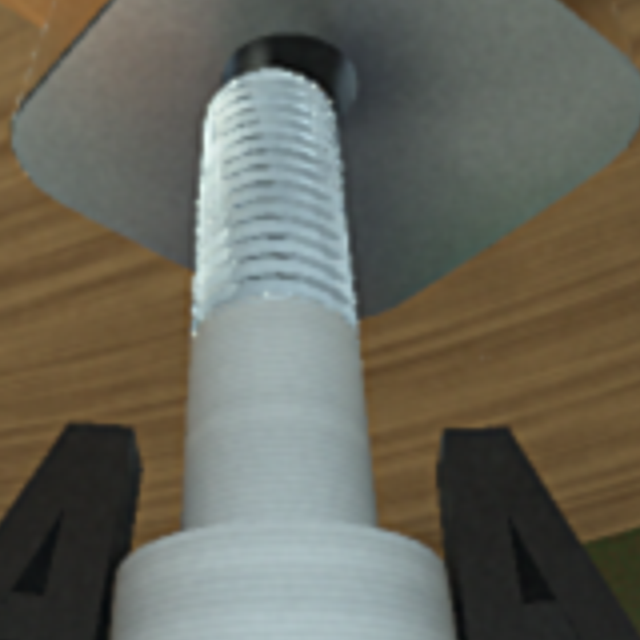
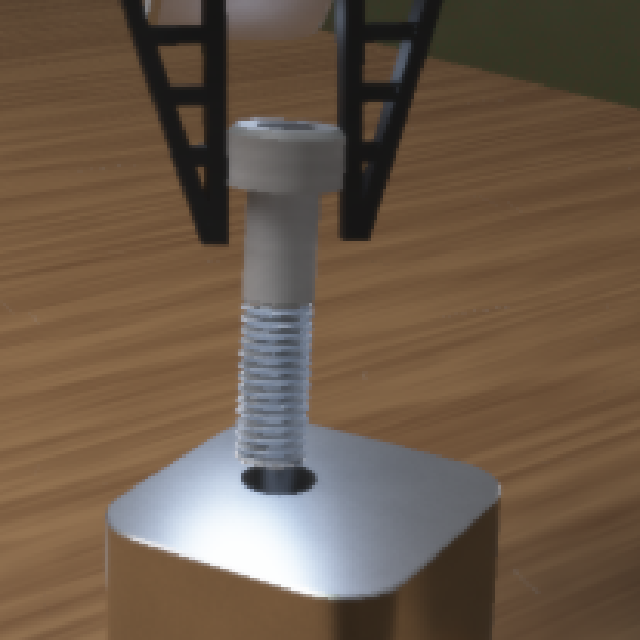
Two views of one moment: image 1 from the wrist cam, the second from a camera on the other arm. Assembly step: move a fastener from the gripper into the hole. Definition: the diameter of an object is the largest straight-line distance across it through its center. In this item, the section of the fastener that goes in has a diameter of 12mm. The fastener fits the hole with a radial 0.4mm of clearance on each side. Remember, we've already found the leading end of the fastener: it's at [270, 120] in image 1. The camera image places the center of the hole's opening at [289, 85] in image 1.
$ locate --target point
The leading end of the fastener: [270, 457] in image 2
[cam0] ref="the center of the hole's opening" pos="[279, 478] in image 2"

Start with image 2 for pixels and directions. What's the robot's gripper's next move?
Tilt the fastener's back end 7.3° towards the camera, pivoting on its leading end. Move the fastener 1 mm right and 1 mm away from the camera. Then slide it straight in.

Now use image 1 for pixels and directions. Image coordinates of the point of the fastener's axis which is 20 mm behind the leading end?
[273, 283]

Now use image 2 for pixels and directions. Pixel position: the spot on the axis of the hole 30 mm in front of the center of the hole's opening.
[282, 306]

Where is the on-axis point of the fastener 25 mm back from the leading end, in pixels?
[278, 308]

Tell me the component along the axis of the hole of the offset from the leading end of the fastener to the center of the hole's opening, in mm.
4

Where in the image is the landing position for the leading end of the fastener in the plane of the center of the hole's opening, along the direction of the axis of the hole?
[270, 480]

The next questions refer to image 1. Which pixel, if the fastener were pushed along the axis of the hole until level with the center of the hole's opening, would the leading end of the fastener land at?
[272, 90]
